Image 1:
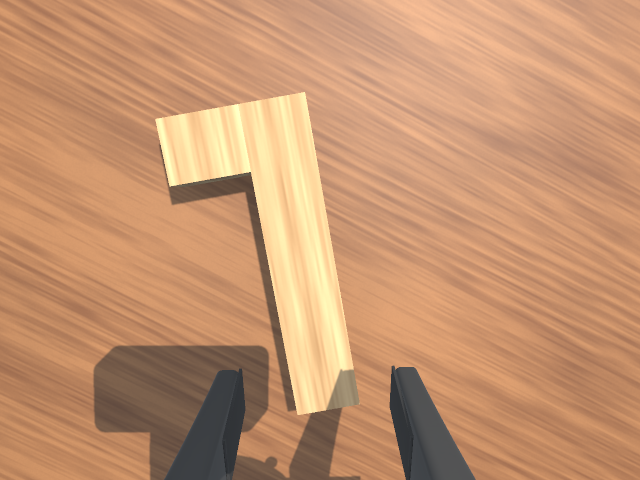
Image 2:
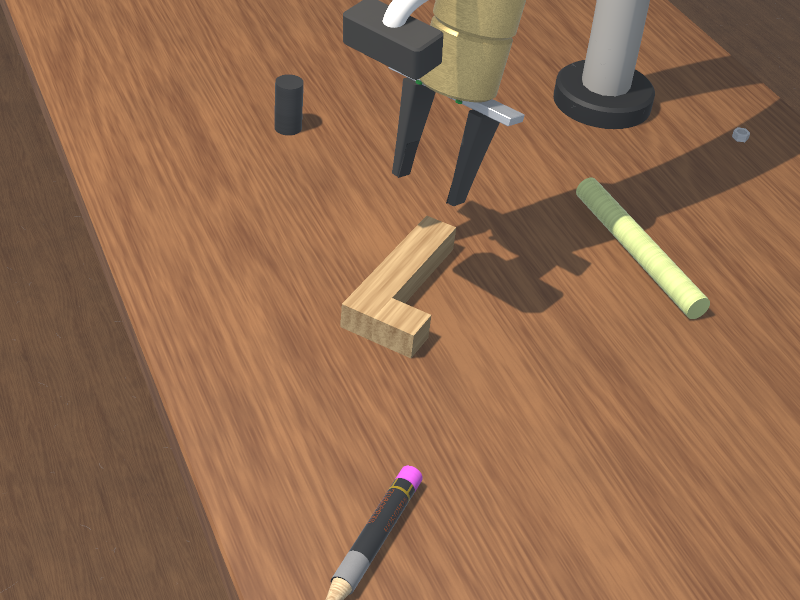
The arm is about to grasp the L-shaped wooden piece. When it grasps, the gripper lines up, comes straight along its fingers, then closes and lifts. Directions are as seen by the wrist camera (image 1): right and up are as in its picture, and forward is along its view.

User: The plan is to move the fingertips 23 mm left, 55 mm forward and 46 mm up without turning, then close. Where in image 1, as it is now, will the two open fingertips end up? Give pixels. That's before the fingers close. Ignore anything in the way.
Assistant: [211, 234] and [315, 232]

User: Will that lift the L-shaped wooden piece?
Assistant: No
